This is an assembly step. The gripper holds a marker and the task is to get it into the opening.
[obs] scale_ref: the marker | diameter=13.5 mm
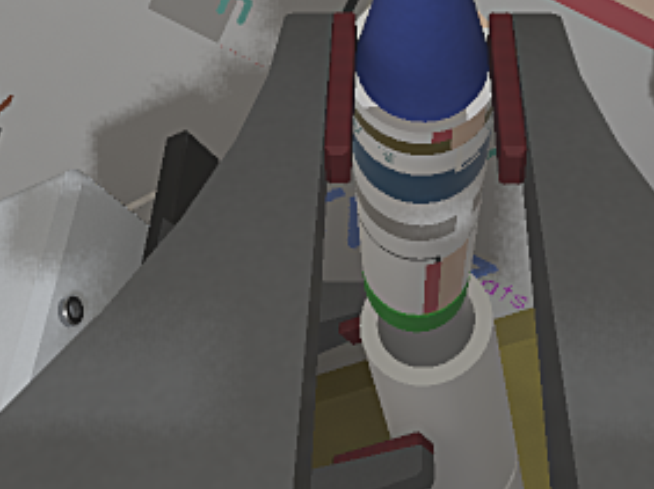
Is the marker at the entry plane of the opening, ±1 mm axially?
no
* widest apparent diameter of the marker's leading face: 92 px
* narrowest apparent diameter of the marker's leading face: 88 px
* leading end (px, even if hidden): (416, 278)
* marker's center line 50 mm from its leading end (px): (420, 121)
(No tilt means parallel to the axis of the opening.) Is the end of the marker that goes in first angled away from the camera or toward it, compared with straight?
away
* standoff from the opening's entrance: 0.0188 m
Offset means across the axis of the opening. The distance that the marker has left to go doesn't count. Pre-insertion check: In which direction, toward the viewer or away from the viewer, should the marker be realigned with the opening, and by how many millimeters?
Away from the viewer, 5.6 mm
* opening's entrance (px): (425, 319)
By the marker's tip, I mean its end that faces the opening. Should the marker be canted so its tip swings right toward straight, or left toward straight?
Right
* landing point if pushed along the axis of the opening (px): (434, 356)
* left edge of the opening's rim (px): (378, 332)
